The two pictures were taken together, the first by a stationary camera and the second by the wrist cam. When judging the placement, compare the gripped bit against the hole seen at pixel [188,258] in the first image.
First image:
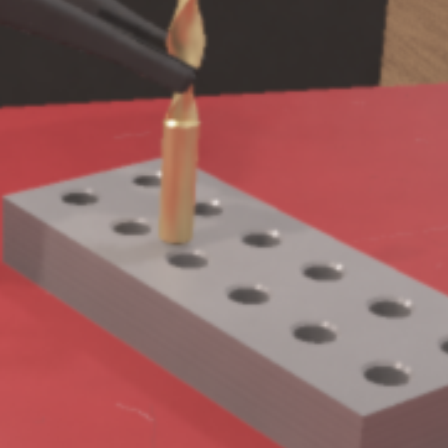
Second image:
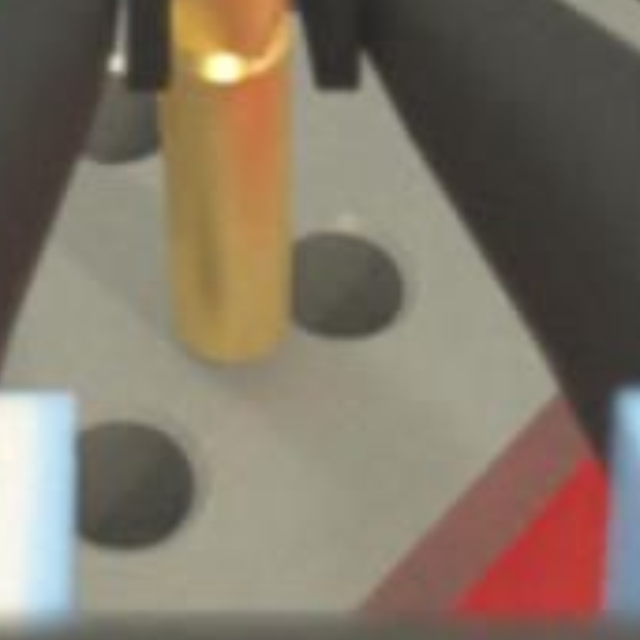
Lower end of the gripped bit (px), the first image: (175,240)
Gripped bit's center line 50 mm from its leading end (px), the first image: (184,59)
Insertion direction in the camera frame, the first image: [-0.03, 0.90, 0.44]
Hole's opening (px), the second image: (339,276)
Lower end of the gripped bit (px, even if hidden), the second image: (232,317)
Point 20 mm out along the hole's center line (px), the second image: (364,111)
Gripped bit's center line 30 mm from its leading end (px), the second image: (223,58)
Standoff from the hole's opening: 1.0 mm
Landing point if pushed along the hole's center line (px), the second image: (231,325)
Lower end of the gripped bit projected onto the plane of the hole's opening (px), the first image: (175,243)
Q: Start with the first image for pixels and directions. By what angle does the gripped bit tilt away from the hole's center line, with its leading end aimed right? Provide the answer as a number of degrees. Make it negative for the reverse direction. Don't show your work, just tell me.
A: 0
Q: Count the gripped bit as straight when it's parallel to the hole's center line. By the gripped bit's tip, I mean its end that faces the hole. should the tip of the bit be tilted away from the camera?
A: yes
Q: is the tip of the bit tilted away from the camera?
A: no
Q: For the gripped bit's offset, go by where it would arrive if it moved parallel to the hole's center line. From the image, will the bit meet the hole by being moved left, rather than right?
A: No
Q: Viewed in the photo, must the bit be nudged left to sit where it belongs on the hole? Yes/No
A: No
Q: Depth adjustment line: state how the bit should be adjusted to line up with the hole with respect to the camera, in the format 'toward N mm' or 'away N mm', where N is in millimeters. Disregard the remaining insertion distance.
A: toward 9.6 mm
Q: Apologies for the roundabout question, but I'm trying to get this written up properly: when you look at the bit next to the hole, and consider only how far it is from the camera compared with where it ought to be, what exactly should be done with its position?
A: Move it closer to the camera
